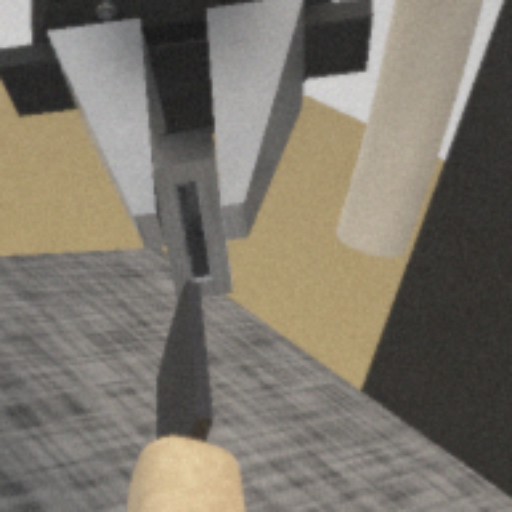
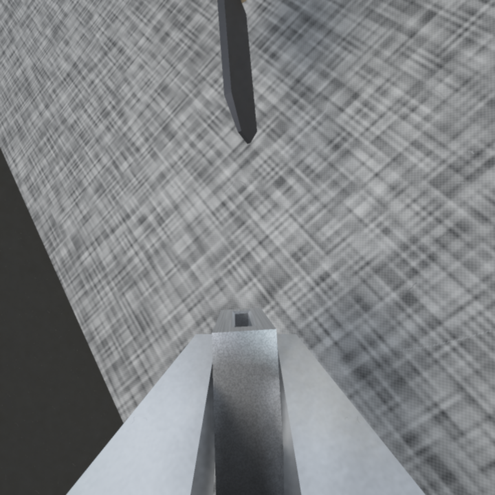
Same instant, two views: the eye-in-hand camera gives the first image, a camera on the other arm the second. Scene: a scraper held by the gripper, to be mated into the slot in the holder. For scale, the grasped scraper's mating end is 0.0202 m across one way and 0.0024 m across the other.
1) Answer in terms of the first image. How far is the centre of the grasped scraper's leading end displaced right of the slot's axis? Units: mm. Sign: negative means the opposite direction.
-3.3
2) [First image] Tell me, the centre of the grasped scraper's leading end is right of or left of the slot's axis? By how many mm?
left, 3.3 mm
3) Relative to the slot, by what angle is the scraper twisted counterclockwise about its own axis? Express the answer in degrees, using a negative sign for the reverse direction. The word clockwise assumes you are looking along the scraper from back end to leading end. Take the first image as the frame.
-27
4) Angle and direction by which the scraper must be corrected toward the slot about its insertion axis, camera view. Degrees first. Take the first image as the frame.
27° counterclockwise
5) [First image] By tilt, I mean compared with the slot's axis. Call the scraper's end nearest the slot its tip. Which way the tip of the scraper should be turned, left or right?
It should be turned to the right.
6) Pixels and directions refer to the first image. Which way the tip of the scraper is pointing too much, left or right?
It points too much to the left.
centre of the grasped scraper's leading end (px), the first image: (176, 315)
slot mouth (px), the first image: (194, 233)
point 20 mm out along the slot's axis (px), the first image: (194, 260)
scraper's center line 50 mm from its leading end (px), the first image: (182, 444)
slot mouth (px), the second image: (242, 317)
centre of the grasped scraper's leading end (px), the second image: (244, 137)
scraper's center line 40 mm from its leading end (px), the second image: (235, 32)
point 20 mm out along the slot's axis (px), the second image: (239, 251)
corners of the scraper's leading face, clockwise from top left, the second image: (237, 132), (241, 130), (250, 143), (247, 144)
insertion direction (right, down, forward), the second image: [0.04, 0.99, -0.12]
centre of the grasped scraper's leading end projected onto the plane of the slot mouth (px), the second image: (252, 317)
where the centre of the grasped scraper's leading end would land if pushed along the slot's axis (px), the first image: (181, 228)
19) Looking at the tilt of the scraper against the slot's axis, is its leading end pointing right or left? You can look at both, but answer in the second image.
right
